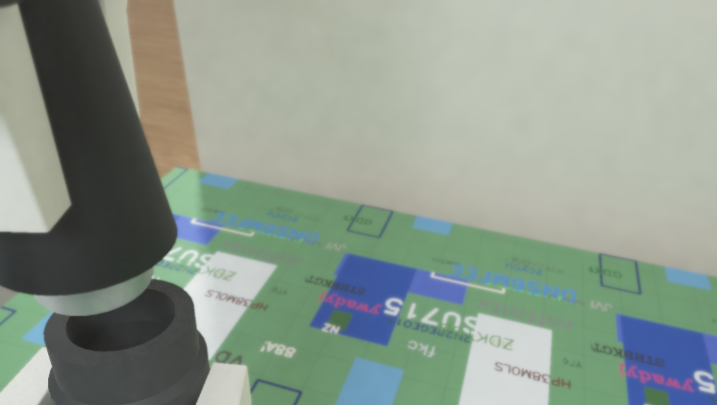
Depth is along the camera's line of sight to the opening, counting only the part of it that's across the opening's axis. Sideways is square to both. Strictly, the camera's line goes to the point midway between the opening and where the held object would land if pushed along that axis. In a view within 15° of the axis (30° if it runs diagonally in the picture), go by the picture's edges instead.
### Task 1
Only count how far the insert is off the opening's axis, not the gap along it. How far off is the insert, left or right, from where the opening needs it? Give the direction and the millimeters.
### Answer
3 mm left
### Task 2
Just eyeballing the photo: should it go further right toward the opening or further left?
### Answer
It should go further right.
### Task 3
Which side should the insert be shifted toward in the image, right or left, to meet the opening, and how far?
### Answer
Right, 3 mm
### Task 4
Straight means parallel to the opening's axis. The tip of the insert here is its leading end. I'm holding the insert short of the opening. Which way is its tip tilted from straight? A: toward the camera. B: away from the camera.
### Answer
B
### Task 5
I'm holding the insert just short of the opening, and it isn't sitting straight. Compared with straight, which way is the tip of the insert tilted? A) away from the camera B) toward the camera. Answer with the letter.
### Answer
A
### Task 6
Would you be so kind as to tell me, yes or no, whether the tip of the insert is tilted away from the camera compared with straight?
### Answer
Yes
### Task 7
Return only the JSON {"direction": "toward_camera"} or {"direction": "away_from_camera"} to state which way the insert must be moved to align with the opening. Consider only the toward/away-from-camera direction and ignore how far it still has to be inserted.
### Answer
{"direction": "away_from_camera"}
